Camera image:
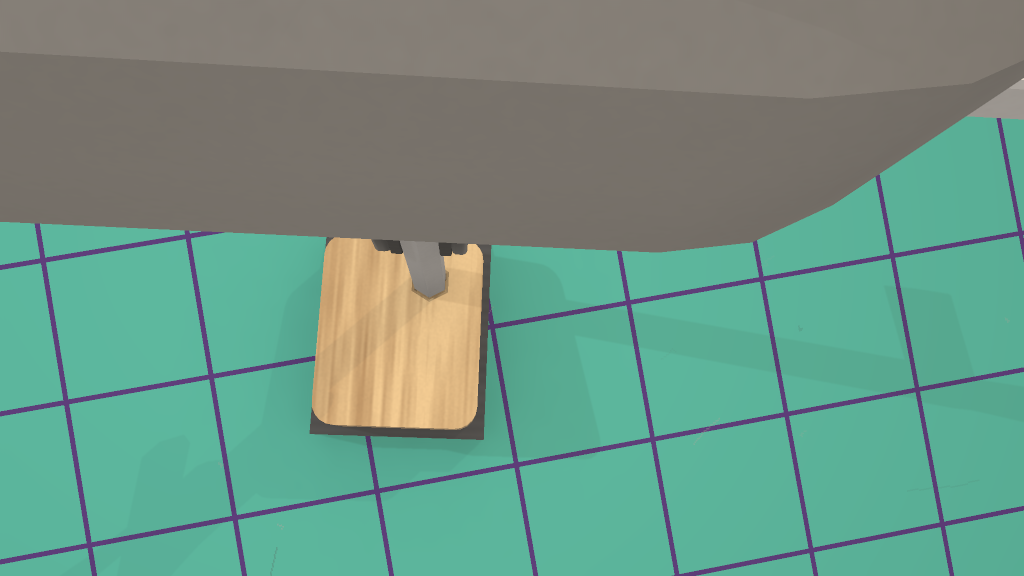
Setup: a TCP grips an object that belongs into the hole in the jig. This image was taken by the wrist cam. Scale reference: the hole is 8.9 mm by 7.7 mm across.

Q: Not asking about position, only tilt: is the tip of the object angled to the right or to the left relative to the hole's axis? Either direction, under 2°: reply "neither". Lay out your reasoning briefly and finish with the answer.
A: Tip at (430, 281)
30 mm back along its center line: (423, 250)
If it were straight, that would be at (423, 250)
The difference has a component of 0.0 px to the left
At about 4.84 px/mm, that's 0.0 / 4.84 = 0.0 mm
Its back end leans asin(0.0 / 30) = 0° that way
Final answer: neither
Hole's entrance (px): (430, 281)
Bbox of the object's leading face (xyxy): [417, 267, 443, 294]
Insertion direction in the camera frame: [-0.06, 0.21, 0.98]
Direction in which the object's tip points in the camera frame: [-0.06, 0.21, 0.98]
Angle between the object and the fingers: 0°

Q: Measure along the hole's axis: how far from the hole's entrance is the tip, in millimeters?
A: Hard to tell from nearly end-on: about 0 to 18 mm. A side view would help.
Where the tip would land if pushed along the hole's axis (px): (430, 281)
